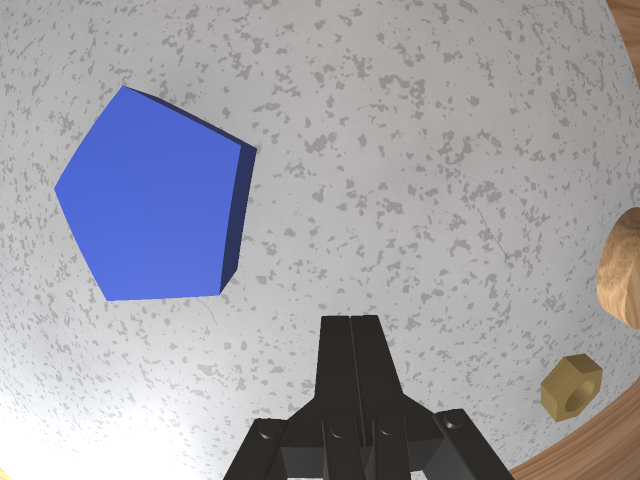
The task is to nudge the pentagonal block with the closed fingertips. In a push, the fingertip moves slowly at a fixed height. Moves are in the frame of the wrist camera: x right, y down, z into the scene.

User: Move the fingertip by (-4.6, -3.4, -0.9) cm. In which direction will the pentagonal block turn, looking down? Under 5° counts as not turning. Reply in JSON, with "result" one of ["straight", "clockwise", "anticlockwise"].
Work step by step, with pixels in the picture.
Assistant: The push goes from (348, 338) to (198, 235).
In the picture, it goes mostly left.
The center of mass is at (153, 200). Projected to the push's height, it's at (149, 201).
The push's line passes through the center of mass.
Pushing left, through the center of mass, slides it with almost no turn.
Answer: {"result": "straight"}
